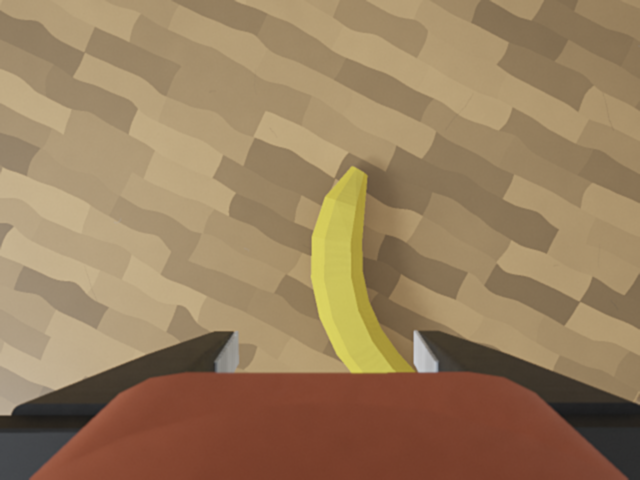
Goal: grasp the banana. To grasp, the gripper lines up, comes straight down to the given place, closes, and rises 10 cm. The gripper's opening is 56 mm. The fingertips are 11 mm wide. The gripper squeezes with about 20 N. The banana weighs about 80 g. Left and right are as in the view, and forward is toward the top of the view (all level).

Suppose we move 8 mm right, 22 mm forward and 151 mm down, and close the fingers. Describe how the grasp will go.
It's held firmly, and lifts cleanly.

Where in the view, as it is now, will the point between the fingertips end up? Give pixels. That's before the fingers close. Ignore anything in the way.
(339, 240)

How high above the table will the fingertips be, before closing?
11 mm

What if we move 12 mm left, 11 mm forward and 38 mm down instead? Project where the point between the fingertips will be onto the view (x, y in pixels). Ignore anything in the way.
(295, 291)

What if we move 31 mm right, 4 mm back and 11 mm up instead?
(429, 369)

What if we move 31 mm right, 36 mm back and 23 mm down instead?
(410, 425)

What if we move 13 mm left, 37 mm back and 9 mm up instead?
(283, 472)
